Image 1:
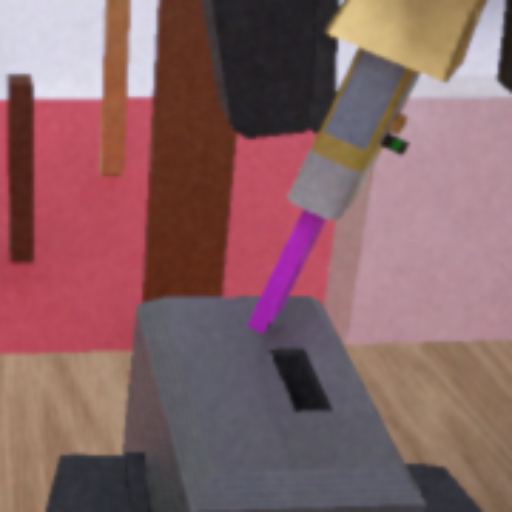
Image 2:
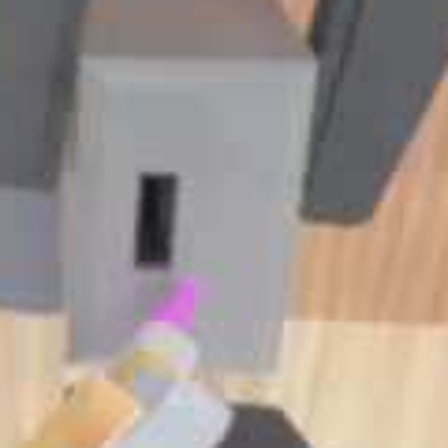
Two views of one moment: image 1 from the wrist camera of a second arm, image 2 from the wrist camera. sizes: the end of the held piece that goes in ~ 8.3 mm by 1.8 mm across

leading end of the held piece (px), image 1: (264,318)
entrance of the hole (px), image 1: (299,378)
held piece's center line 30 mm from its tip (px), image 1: (401,39)
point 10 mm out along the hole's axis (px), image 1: (318,294)
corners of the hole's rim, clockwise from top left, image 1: (273,351), (301,351), (327,407), (298,408)
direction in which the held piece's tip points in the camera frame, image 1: [-0.30, 0.82, 0.49]
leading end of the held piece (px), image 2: (169,306)
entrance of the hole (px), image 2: (155,222)
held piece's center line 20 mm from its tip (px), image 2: (116,416)
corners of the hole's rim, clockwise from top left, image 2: (143,177), (174,178), (166,266), (136,265)
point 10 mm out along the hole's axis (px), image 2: (163,265)
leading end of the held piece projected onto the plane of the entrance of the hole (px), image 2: (168,298)
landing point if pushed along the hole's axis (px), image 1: (261,332)
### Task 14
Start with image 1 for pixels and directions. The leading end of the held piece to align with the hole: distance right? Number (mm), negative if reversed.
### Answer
4.6
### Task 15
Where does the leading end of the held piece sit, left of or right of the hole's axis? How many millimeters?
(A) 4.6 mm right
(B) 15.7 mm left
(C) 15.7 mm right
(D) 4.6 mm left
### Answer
D
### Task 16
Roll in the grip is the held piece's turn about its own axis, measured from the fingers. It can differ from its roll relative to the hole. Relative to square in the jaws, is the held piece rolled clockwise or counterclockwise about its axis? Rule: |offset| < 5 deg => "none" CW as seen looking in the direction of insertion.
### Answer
clockwise
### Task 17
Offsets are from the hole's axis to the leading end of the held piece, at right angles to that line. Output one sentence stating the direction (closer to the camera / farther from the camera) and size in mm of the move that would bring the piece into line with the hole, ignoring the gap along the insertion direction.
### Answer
Move it 7.0 mm closer to the camera.
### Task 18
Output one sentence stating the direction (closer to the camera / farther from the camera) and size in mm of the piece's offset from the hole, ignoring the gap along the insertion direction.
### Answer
The piece is 7.0 mm farther from the camera.
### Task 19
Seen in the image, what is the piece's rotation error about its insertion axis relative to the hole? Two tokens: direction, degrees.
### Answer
clockwise 31
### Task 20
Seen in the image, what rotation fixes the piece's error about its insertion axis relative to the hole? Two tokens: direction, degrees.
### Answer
anticlockwise 31
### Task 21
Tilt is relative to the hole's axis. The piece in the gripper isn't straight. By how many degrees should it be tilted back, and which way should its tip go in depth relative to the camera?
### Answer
10°, tip away from the camera
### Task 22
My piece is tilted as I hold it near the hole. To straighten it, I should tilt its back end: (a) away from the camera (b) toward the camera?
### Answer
b
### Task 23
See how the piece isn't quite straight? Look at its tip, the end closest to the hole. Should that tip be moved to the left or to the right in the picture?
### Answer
Right
